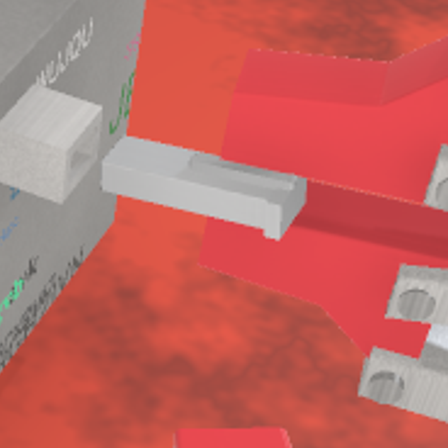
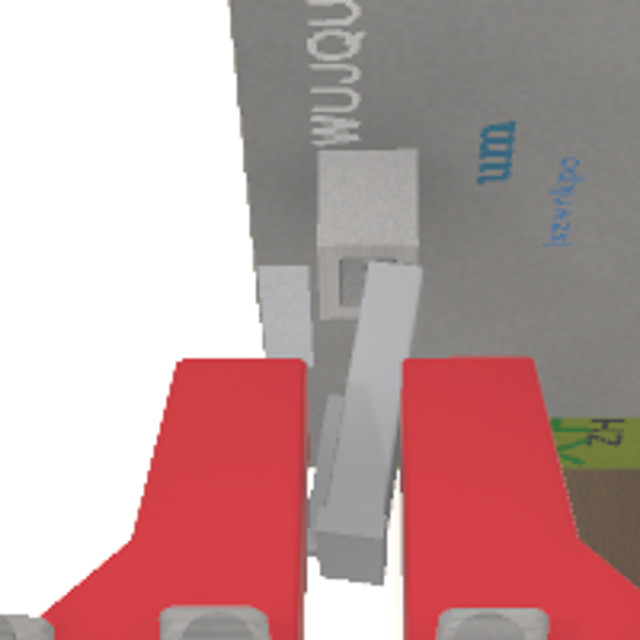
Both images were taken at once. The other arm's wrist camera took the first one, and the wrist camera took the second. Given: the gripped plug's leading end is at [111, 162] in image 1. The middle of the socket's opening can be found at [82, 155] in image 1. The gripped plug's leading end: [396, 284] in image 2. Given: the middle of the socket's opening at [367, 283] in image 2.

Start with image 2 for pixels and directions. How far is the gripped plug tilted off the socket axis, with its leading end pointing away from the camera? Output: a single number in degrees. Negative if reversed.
-2
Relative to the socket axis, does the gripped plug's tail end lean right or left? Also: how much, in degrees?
Left, 9 degrees
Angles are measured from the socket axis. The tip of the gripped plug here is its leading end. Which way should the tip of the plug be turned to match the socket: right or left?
Left
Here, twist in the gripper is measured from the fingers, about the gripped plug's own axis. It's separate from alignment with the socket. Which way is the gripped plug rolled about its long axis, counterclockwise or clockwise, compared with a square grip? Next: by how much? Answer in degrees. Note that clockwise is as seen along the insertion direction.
0 degrees
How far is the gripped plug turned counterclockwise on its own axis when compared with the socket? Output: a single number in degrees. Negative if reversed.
0
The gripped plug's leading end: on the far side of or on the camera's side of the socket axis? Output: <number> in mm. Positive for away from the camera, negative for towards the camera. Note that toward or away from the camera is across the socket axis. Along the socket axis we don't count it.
-3.6
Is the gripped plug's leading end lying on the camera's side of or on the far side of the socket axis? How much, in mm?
Camera's side, 3.6 mm
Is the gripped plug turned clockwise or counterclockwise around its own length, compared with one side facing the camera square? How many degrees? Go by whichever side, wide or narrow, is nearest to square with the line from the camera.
Counterclockwise, 5 degrees
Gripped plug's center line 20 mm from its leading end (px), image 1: [257, 195]
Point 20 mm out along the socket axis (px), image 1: [229, 206]
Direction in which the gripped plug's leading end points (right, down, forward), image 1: [-0.86, -0.30, 0.42]
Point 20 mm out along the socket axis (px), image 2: [367, 493]
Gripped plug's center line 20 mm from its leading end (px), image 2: [359, 503]
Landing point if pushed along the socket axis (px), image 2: [396, 257]
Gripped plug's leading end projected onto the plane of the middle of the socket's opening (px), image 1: [92, 155]
